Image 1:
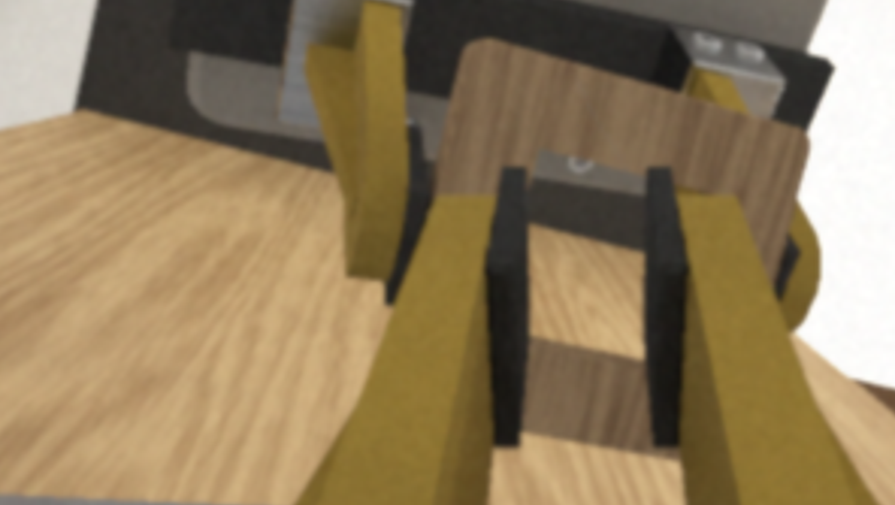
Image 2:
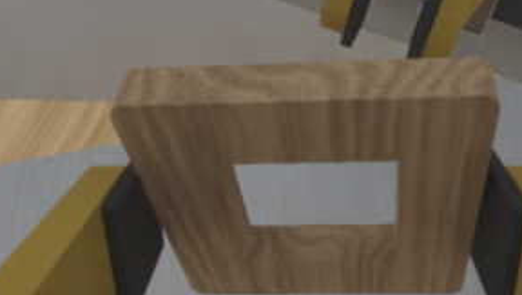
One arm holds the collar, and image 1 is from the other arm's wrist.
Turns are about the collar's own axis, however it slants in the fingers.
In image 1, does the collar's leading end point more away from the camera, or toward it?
toward

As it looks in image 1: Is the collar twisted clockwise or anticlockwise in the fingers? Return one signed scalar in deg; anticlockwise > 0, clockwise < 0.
-5

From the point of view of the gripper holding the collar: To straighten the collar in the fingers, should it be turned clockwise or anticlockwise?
clockwise

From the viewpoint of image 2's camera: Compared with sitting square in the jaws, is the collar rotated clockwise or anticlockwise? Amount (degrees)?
anticlockwise, 5°
